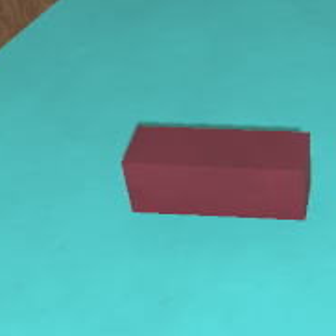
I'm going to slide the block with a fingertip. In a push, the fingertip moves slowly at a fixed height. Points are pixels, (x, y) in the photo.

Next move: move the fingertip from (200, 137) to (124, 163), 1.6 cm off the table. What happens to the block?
It slides, and turns counterclockwise by about 15° (seen from above).
